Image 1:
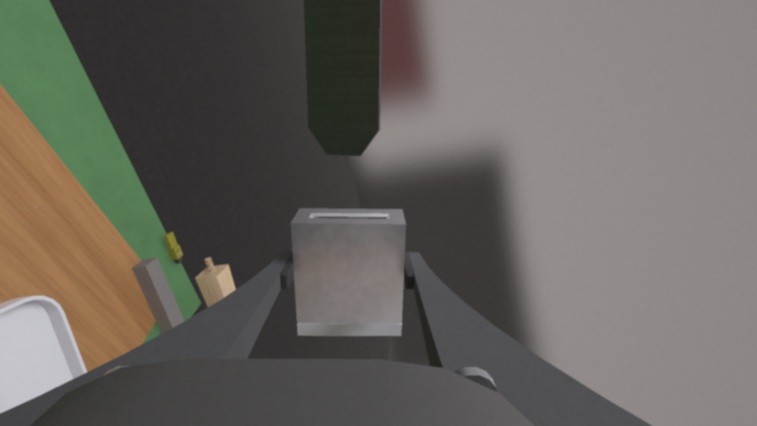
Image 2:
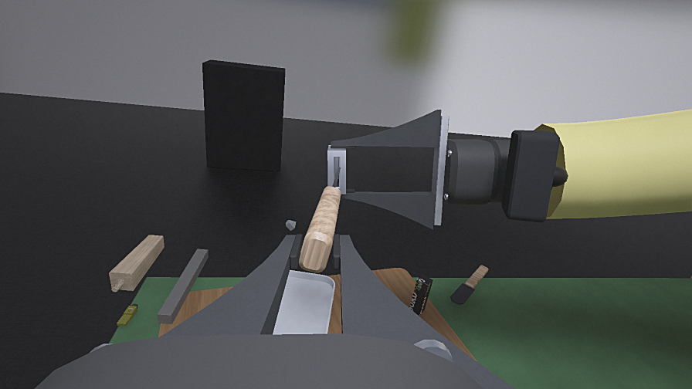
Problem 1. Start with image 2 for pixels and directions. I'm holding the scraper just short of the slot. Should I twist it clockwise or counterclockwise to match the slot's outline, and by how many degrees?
Counterclockwise, 16.0 degrees.
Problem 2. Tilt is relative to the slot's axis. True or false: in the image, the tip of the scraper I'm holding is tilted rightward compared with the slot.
True
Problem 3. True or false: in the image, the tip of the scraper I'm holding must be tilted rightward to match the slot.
False
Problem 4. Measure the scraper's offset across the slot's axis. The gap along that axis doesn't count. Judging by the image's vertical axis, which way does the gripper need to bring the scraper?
Up
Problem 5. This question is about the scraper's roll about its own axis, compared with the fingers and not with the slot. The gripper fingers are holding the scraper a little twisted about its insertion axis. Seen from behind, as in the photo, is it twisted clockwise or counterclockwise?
Clockwise
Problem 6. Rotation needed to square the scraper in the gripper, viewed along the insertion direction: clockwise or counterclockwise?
Counterclockwise
